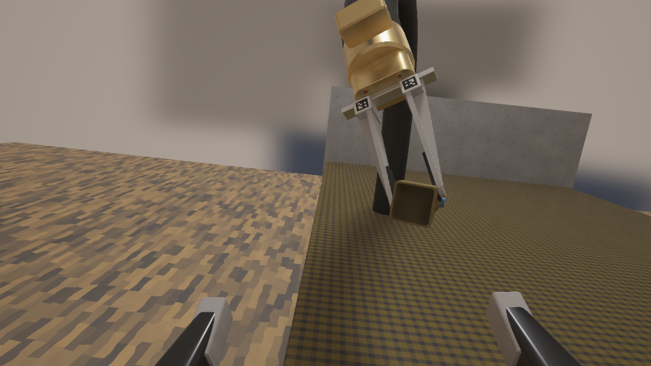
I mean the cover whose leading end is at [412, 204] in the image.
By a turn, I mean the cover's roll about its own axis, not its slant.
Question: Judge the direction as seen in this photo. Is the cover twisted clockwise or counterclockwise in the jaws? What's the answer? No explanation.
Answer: Clockwise
